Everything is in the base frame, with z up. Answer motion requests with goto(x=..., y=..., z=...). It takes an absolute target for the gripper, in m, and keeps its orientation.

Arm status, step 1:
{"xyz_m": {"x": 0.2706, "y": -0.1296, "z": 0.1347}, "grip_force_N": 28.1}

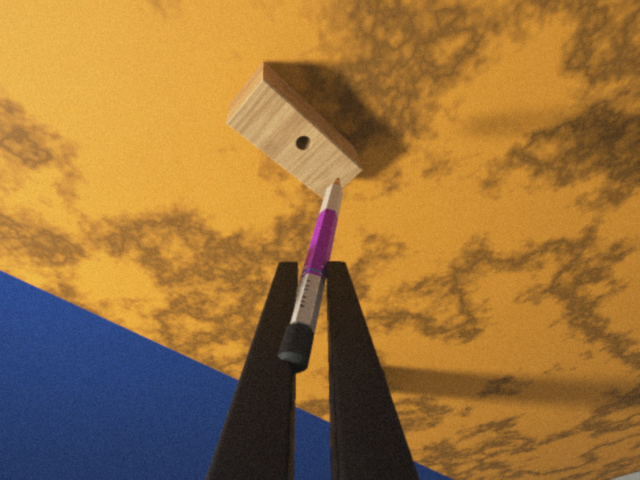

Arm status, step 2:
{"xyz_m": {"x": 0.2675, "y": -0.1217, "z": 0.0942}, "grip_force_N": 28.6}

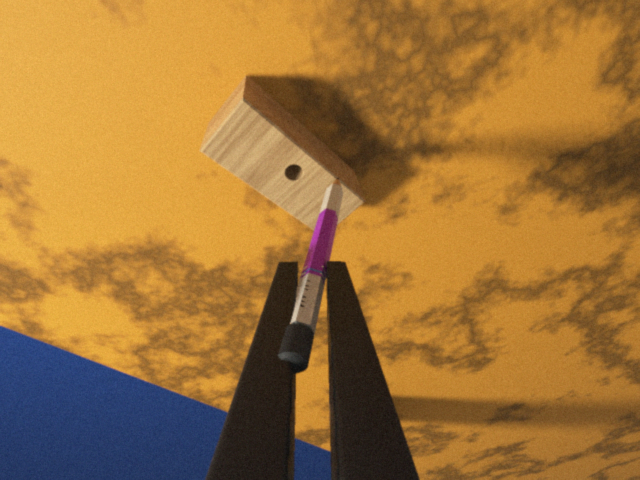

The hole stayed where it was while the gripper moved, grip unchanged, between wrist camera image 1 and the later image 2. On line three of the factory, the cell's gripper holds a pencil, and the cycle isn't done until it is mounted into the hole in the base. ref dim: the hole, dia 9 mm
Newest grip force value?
28.6 N

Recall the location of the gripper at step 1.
{"x": 0.2706, "y": -0.1296, "z": 0.1347}

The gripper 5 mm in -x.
goto(x=0.2625, y=-0.1217, z=0.0942)
